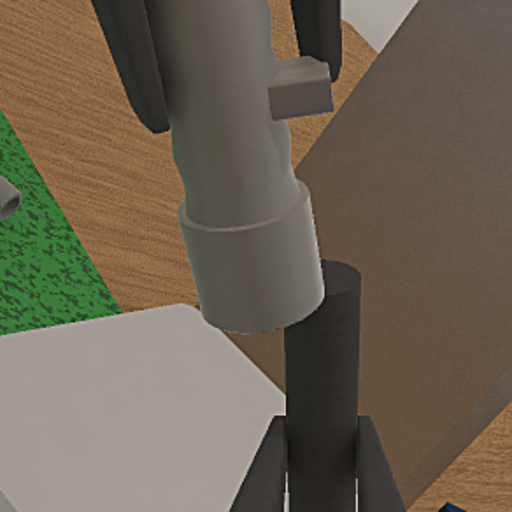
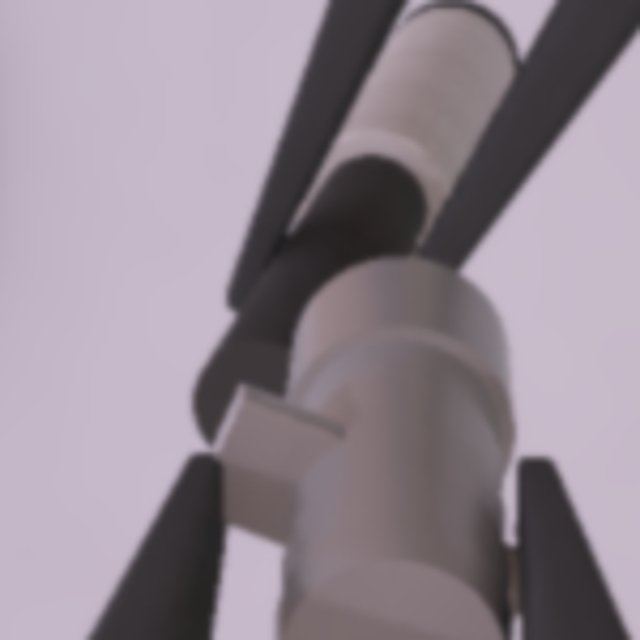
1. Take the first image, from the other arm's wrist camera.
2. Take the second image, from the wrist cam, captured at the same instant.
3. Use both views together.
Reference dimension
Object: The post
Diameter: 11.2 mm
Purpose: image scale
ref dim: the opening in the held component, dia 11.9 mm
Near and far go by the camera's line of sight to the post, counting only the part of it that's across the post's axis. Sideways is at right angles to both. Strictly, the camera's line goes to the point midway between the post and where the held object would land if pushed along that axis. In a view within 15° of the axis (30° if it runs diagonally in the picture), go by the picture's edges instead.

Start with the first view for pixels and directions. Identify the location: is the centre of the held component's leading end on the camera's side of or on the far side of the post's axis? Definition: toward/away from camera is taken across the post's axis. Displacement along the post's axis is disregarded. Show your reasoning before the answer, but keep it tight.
The first view: leading end at (263, 301), post at (322, 277)
The second view: leading end at (401, 358), post at (260, 408)
Let g be the gap along the axis, d the offset away from the first view's camera, and s the offset to the right in the first view
s ≈ -8.2 mm
In the first view it looks -3.3 mm out along the axis: 0.89 g + 0.45 d + 0.01 s = -3.3
In the second view it looks -8.6 mm out along the axis: 0.41 g + 0.91 d + 0.06 s = -8.6
Solving: g = 1.2 mm, d = -9.4 mm
Answer: Camera's side
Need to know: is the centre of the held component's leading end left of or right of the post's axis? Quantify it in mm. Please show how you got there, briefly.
Leading end at (263, 301), post at (322, 277)
Gap along the axis ≈ 1.2 mm
Pushed straight on, it lands at (263, 309)
Its miss has a component of 59.0 px left
Scale that way ≈ 7.24 px/mm
Offset = 59.0 / 7.24 = 8.1 mm
Answer: Left, 8.1 mm
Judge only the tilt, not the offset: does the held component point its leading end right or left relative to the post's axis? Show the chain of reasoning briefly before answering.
Leading end at (263, 301)
30 mm back along its center line: (218, 77)
If it were straight, that would be at (254, 73)
The difference has a component of 36.5 px left
At about 8.6 px/mm, that's 36.5 / 8.6 = 4.2 mm
Its back end leans asin(4.2 / 30) = 8° that way, so its leading end points right
Answer: Right
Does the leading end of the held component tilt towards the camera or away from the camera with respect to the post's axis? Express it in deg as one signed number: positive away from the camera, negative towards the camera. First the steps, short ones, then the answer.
If it were straight, the held component would be seen about 62° from end-on
It's seen about 62° from end-on
Its back end leans 62 - 62 = 0°
Answer: 0
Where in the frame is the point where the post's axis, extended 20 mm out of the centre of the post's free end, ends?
(322, 139)
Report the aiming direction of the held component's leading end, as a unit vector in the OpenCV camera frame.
[0.13, 0.80, 0.58]
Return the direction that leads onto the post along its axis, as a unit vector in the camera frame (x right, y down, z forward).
[-0.01, 0.82, 0.57]
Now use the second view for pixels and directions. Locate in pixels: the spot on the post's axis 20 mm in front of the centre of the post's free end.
(205, 507)
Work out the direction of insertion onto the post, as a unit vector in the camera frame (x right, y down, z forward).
[0.16, -0.38, 0.91]
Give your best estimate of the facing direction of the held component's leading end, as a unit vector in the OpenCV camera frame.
[0.03, -0.42, 0.91]
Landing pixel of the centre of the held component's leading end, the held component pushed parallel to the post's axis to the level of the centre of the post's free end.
(403, 352)
